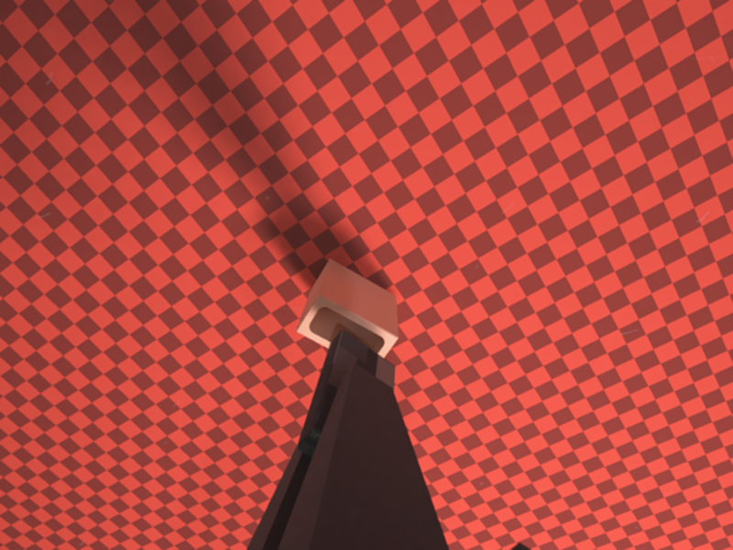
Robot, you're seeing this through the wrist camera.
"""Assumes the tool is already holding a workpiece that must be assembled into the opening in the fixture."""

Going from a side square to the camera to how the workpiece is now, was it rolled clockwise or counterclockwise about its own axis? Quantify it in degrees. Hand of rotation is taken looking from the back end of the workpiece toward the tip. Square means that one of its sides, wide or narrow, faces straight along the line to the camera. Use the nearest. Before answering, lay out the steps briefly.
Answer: Across its tip, its midline runs from (336, 336) to (388, 373)
Square to the camera, that would run from (331, 349) to (394, 361)
So it's rolled about 28° clockwise
Answer: 28° clockwise

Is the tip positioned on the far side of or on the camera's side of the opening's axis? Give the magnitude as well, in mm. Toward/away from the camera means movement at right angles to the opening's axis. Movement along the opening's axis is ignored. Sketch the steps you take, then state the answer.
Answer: Tip at (362, 355), opening at (346, 334)
Gap along the axis ≈ 7.6 mm
Pushed straight in, it lands at (363, 344)
Its miss has a component of 7.5 px away from the camera
Scale that way ≈ 2.33 px/mm
Offset = 7.5 / 2.33 = 3.2 mm
Answer: 3.2 mm to the far side

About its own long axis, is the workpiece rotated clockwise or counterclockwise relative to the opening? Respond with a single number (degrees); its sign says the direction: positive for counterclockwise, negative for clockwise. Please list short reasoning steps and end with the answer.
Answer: Across its tip, its midline runs from (336, 336) to (388, 373)
Matched to the opening, that would run from (334, 339) to (390, 371)
So it's rolled about 6° clockwise
Answer: -6
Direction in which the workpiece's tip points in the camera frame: [0.09, -0.35, 0.93]
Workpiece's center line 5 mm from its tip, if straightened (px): (362, 363)
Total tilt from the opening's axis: 3°
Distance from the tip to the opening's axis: 7.4 mm
